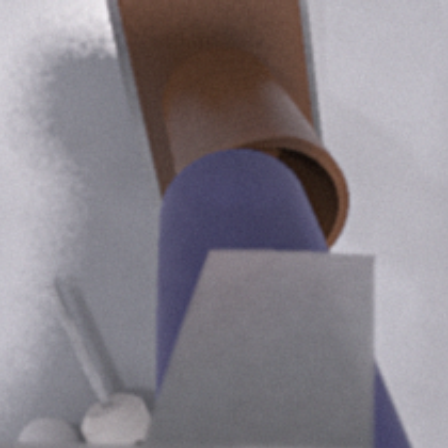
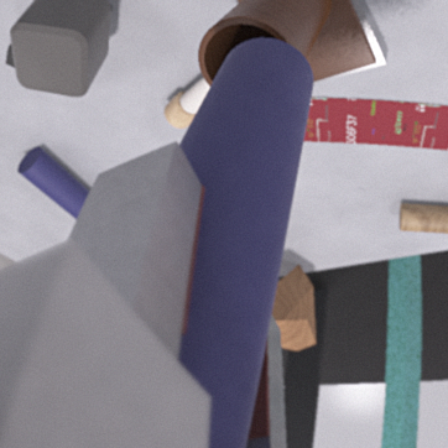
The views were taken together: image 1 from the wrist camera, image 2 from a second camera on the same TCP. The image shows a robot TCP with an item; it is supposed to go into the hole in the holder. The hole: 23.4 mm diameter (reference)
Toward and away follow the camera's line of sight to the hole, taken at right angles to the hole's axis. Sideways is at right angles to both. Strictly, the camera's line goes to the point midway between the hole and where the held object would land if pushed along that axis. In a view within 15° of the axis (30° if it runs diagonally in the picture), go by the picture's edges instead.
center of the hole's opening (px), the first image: [270, 212]
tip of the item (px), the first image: [233, 219]
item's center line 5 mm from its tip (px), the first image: [236, 231]
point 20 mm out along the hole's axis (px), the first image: [296, 268]
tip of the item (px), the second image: [267, 79]
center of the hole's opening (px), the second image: [245, 64]
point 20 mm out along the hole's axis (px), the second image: [220, 97]
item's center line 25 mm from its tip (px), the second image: [248, 134]
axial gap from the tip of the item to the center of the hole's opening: 7.5 mm
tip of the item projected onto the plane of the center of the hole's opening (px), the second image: [274, 68]
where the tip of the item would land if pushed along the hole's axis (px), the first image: [227, 200]
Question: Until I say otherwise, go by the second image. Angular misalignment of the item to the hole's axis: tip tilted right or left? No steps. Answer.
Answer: left
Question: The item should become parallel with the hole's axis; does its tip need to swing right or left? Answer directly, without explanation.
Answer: right
